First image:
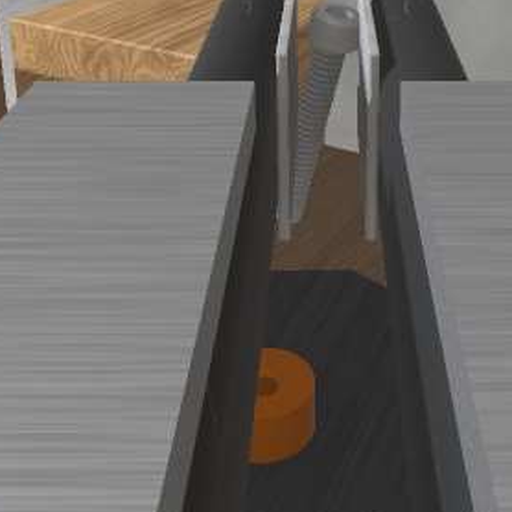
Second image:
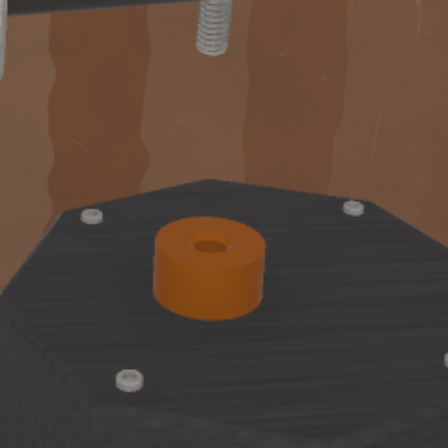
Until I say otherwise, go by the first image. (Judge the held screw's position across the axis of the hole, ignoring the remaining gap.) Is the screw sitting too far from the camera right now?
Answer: No
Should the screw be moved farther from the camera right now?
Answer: Yes
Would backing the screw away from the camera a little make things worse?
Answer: No
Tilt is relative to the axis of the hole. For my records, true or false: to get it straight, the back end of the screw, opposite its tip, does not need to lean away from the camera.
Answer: False
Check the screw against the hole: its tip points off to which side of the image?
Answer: Left
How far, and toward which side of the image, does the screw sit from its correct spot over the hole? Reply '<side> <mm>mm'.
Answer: right 4mm
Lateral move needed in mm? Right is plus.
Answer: -4 mm
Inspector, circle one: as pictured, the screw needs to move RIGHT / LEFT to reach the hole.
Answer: Left
